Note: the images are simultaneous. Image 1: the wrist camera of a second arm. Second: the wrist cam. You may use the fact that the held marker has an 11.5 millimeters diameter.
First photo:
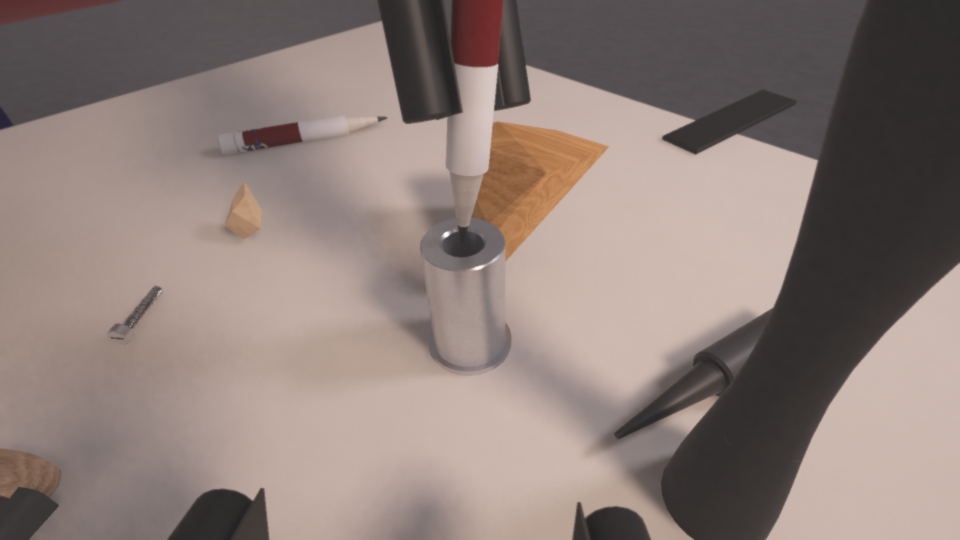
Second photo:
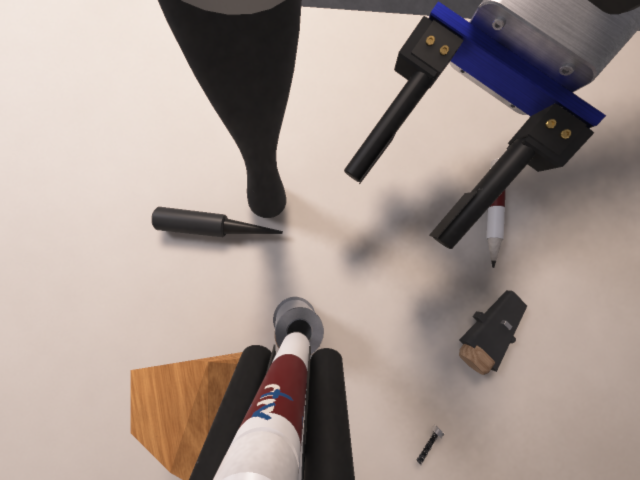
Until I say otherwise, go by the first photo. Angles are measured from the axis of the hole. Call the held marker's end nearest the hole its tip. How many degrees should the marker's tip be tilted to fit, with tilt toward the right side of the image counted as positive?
7°

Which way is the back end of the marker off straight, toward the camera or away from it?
Away from the camera, by 5°.

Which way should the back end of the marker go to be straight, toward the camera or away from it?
Toward the camera, by 5°.
